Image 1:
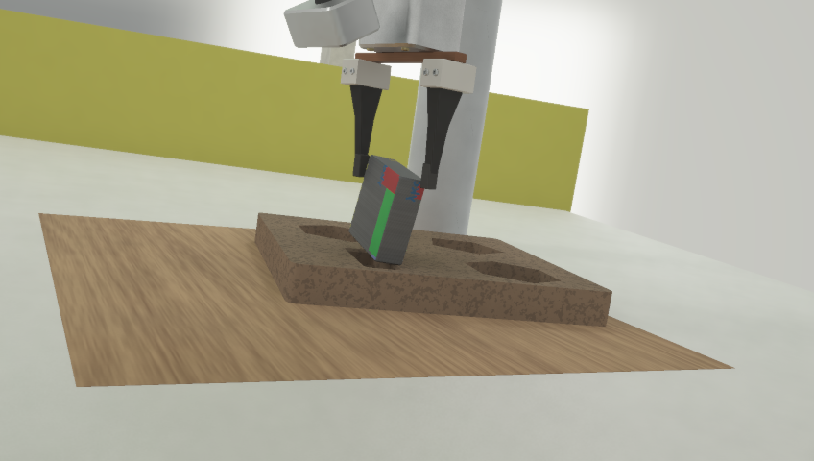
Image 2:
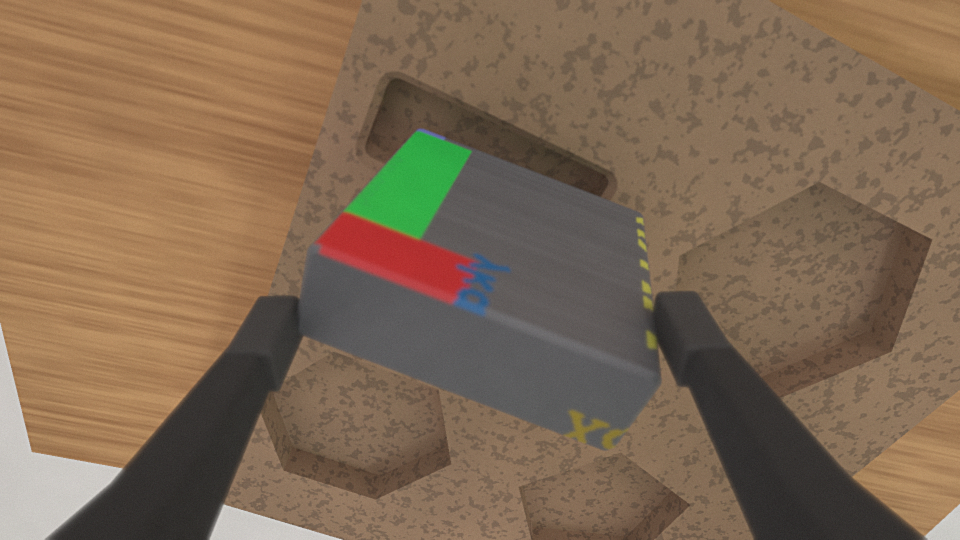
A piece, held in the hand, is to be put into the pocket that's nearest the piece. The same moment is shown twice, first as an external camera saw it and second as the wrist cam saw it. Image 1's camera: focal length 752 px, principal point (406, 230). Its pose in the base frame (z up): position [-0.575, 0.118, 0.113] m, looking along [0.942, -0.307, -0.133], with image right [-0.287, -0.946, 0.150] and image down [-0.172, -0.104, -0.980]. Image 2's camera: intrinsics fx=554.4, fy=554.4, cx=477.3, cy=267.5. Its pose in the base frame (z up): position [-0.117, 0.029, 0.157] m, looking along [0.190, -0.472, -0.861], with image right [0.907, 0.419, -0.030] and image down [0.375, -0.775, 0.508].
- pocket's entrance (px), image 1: (371, 258)
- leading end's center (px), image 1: (373, 248)
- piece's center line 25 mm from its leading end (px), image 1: (383, 214)
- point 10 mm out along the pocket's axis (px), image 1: (373, 243)
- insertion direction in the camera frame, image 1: [-0.15, 0.98, 0.13]
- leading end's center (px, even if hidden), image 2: (517, 203)
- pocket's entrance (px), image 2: (487, 168)
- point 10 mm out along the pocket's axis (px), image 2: (487, 183)
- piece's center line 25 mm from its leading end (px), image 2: (501, 254)
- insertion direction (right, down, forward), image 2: [0.03, -0.51, 0.86]
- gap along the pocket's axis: 5 mm
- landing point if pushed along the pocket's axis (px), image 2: (516, 195)
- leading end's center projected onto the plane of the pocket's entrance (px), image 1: (372, 255)
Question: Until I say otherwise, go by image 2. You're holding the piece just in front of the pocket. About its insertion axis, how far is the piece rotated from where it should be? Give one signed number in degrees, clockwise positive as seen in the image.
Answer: -7°
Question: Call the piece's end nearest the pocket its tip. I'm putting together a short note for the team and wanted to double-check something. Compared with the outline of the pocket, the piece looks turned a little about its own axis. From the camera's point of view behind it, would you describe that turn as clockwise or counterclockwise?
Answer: Counterclockwise
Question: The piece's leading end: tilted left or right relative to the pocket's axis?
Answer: right
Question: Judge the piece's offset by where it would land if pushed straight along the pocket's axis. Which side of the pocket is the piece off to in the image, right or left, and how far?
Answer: Right, 7 mm
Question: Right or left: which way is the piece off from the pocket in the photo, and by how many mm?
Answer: Right, 7 mm
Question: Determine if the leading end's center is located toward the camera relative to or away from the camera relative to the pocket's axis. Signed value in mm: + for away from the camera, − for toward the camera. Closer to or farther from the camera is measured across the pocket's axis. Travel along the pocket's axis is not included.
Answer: 8
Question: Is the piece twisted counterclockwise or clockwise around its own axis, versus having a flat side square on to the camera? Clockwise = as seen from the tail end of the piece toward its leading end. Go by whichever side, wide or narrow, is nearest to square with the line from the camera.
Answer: clockwise
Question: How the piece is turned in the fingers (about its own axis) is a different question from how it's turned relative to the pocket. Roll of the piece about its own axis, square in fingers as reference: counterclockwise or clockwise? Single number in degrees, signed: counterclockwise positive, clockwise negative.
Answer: -18
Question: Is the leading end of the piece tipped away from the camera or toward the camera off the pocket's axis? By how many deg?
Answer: 1° toward
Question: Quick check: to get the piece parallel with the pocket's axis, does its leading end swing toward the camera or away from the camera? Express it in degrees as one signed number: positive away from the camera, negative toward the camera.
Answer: 1
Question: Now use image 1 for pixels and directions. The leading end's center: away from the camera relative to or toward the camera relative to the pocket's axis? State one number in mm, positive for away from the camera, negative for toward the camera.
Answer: 10
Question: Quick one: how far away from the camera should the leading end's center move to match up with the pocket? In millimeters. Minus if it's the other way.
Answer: -10
